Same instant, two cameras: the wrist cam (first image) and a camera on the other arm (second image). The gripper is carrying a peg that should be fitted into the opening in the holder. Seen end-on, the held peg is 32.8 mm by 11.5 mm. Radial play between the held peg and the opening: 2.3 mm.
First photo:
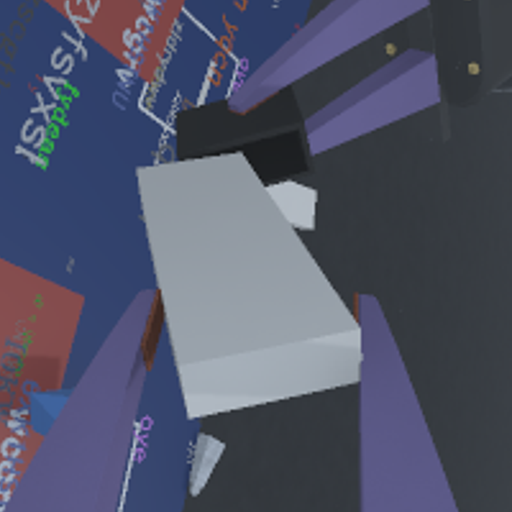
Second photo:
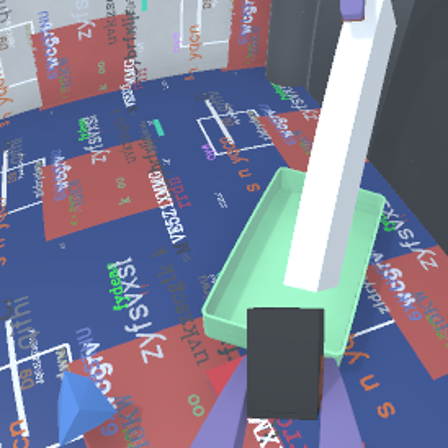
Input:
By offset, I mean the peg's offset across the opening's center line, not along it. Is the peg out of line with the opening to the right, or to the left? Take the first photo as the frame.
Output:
left
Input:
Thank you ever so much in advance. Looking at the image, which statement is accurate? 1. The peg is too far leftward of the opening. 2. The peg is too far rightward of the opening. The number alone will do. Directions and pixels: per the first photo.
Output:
1
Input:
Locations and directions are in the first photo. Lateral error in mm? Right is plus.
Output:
-18.2 mm
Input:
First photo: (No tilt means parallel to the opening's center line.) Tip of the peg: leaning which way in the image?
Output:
Left
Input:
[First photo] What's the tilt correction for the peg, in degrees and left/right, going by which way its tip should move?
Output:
7° right
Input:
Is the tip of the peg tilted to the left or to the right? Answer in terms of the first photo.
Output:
The tip is tilted to the left.
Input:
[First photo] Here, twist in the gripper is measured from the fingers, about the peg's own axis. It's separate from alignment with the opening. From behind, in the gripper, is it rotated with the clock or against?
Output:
against
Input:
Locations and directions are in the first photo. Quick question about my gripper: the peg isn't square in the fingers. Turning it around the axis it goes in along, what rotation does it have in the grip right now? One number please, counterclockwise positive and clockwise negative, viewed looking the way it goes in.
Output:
4°
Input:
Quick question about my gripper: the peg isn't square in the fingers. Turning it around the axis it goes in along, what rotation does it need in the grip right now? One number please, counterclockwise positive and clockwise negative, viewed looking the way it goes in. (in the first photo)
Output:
-4°
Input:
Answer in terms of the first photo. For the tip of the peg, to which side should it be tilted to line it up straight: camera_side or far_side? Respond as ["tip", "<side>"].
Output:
["tip", "camera_side"]
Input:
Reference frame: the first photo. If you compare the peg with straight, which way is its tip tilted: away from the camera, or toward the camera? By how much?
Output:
Away from the camera, 12 degrees
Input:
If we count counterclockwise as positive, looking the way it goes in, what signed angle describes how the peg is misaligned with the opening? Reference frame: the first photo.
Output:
-11°
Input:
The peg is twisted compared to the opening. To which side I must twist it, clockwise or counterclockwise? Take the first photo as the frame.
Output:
Counterclockwise
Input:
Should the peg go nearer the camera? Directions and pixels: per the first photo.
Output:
No
